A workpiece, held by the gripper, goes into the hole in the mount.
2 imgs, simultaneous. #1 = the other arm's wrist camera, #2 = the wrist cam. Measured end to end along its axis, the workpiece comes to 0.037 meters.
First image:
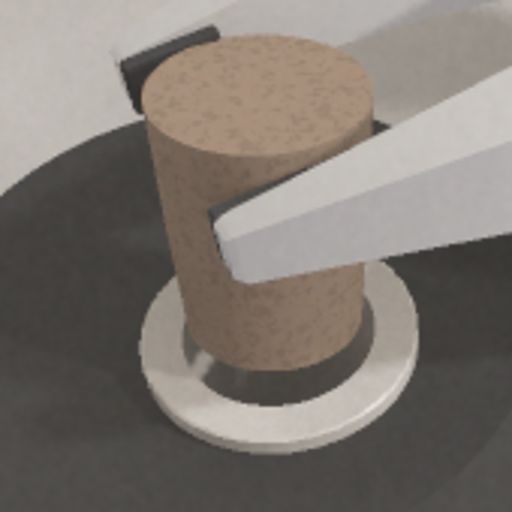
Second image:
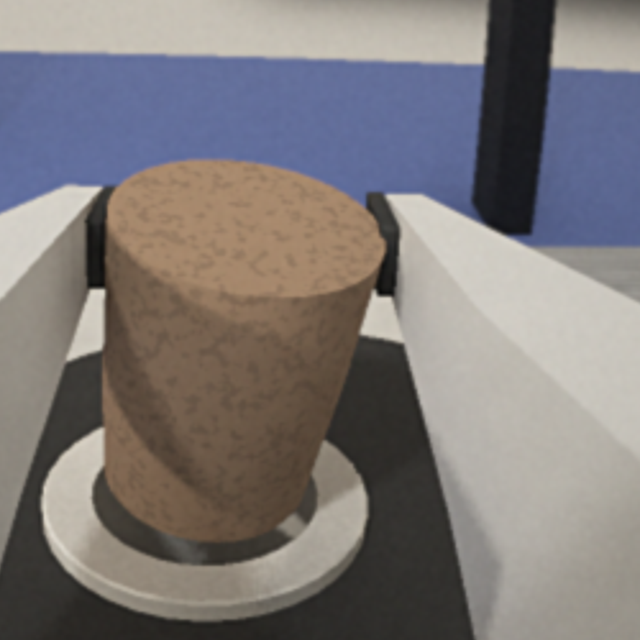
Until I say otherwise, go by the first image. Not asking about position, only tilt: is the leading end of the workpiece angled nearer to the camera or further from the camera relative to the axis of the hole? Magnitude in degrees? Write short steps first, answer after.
If it were straight, the workpiece would be seen about 43° from end-on
It's seen about 52° from end-on
Its rear end leans 52 - 43 = 9° further from the camera, so its leading end points nearer to the camera
Final answer: 9 deg nearer
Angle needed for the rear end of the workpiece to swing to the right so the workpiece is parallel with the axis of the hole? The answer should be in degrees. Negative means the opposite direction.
-5
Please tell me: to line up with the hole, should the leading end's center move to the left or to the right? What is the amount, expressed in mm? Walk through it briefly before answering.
Leading end at (274, 314), hole at (278, 330)
Gap along the axis ≈ 3.9 mm
Pushed straight in, it lands at (277, 331)
Its miss has a component of 1.2 px to the left
Scale that way ≈ 6.48 px/mm
Offset = 1.2 / 6.48 = 0.2 mm
Final answer: 0.2 mm right
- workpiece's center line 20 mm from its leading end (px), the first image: (266, 202)
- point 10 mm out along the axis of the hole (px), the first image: (270, 285)
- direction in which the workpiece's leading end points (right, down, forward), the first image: [-0.02, 0.68, 0.74]
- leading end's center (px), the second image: (205, 467)
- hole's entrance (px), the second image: (205, 491)
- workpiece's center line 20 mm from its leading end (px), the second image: (226, 346)
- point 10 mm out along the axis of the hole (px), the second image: (206, 430)
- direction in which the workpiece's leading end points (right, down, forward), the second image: [-0.12, 0.92, 0.38]
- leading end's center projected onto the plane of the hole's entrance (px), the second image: (205, 490)
